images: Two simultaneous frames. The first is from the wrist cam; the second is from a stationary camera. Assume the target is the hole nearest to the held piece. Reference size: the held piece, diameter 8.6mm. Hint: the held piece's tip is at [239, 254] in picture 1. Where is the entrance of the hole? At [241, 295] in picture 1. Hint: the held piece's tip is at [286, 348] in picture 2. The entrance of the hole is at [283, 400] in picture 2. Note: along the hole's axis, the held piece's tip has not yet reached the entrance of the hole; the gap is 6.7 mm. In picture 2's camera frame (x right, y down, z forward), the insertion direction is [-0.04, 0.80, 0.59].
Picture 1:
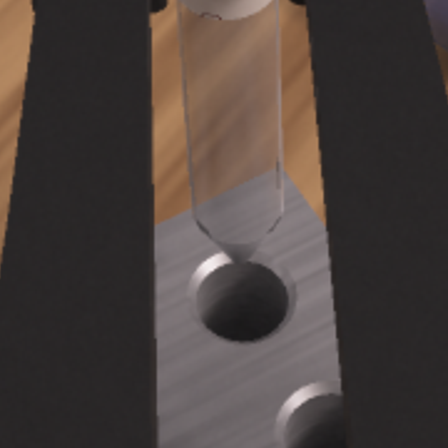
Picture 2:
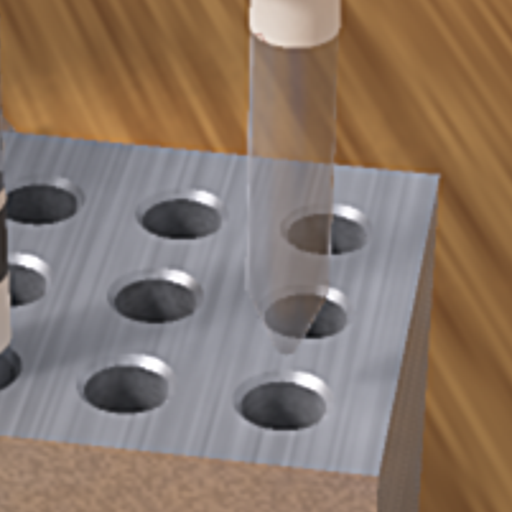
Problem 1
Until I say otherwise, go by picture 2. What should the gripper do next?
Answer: It's lined up and straight, so push it straight in.
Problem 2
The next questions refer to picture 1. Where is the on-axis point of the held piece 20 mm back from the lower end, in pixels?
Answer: [233, 121]
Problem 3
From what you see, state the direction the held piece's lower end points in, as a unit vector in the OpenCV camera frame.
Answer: [0.06, 0.76, 0.65]
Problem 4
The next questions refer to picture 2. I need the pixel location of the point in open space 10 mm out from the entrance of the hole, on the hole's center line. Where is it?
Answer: [285, 322]
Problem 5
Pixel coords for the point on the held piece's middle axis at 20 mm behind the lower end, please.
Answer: [290, 186]
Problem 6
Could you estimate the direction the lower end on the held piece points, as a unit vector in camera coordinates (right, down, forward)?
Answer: [-0.04, 0.80, 0.59]
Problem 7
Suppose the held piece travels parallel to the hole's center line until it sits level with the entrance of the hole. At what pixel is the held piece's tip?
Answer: [284, 400]
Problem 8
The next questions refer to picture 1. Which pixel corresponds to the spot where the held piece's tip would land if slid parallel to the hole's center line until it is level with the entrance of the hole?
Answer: [241, 294]
